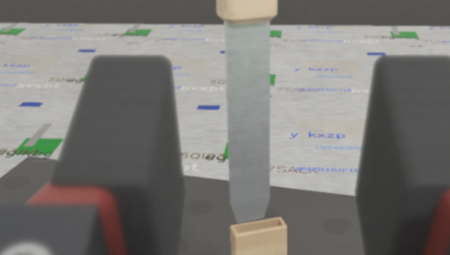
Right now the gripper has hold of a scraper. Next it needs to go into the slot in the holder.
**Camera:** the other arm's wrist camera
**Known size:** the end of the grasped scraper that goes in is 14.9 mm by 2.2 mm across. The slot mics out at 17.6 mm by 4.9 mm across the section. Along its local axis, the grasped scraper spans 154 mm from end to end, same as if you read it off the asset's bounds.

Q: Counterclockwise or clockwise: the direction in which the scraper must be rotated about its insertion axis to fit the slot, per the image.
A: clockwise
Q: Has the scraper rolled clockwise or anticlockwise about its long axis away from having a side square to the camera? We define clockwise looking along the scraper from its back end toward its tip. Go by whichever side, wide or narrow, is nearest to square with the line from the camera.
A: anticlockwise
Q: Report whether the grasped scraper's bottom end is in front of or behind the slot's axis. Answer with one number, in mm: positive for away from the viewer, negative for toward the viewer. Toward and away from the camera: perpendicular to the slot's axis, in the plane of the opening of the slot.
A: -0.8
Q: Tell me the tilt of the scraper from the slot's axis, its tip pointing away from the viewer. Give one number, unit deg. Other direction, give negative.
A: -1.5
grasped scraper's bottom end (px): (250, 219)
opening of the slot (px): (258, 225)
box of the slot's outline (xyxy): [234, 218, 283, 233]
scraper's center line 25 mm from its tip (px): (249, 158)
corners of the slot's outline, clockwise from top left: (234, 226), (278, 218), (283, 225), (237, 233)
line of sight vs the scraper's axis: 59.3°
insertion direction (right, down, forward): [0.01, 0.89, 0.45]
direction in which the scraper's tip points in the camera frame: [0.01, 0.90, 0.43]
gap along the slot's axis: 3.2 mm
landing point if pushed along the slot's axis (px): (250, 227)
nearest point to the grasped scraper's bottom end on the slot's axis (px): (258, 218)
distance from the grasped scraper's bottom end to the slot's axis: 3.2 mm
